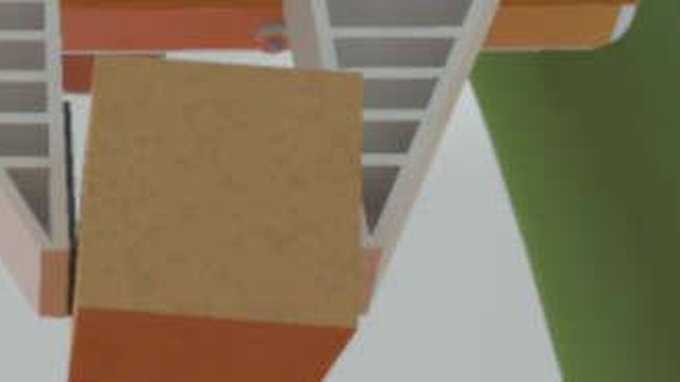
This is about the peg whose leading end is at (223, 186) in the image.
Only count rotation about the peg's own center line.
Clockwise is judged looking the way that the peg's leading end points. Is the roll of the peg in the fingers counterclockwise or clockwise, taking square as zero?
counterclockwise

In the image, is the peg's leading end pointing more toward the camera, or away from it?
toward

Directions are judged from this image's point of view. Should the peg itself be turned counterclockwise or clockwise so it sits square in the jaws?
counterclockwise

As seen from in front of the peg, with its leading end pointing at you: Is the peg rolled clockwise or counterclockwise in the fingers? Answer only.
clockwise
